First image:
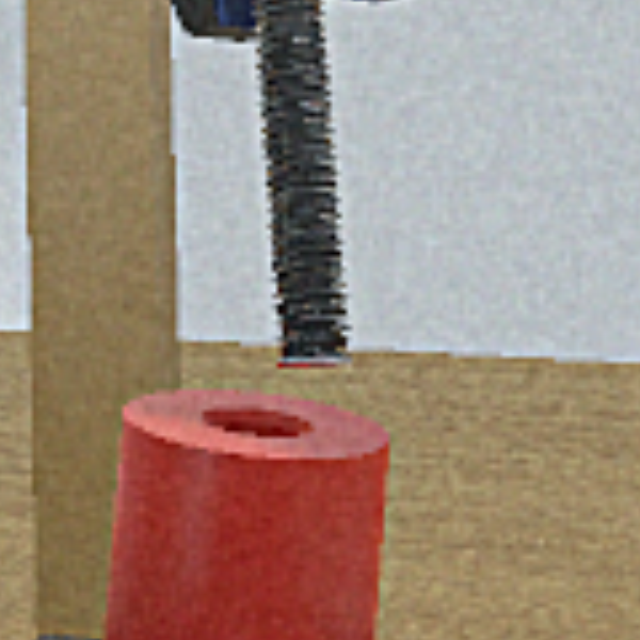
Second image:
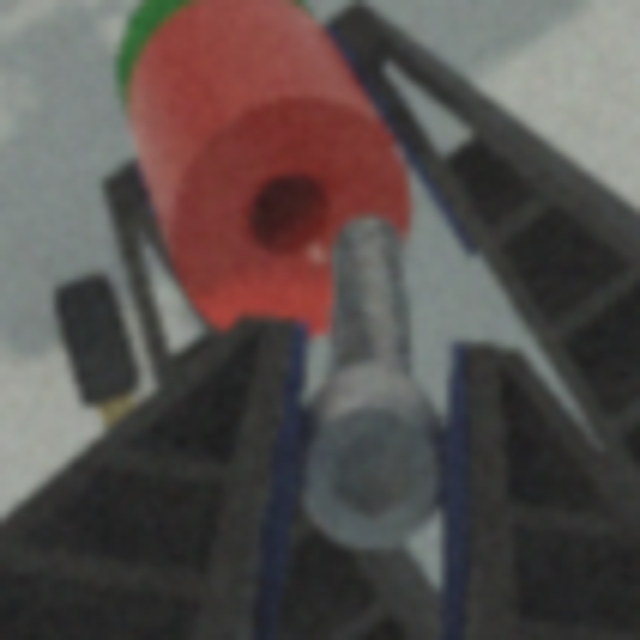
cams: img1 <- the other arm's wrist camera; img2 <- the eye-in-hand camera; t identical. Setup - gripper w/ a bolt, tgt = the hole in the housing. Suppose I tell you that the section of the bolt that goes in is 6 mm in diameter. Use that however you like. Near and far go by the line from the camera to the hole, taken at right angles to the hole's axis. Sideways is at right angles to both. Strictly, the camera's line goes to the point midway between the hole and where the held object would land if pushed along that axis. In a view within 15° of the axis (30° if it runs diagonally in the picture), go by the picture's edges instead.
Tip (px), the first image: [315, 365]
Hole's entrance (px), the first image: [256, 421]
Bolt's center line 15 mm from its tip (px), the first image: [300, 166]
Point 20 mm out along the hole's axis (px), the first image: [277, 159]
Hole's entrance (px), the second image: [292, 220]
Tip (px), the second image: [369, 251]
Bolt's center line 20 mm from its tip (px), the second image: [370, 360]
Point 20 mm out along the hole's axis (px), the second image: [356, 357]
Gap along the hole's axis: 5.2 mm
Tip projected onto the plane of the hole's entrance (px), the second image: [352, 219]
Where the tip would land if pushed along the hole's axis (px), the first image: [309, 437]
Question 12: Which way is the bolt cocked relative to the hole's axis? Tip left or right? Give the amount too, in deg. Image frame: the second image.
10° right
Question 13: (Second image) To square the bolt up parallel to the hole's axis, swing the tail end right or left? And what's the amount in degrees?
10° right
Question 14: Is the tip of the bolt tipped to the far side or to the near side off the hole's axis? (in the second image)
Far side
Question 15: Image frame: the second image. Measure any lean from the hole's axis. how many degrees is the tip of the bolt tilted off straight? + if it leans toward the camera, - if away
-14°
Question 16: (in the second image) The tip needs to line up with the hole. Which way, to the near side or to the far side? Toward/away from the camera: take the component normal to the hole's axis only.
Near side
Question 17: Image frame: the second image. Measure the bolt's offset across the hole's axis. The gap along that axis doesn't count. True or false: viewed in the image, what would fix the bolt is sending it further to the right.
False
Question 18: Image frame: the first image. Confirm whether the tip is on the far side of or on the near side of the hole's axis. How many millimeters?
3.0 mm to the near side
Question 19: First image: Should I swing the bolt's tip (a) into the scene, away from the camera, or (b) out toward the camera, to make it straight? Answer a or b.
a
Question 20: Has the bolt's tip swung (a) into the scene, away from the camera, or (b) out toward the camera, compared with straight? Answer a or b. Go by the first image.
b
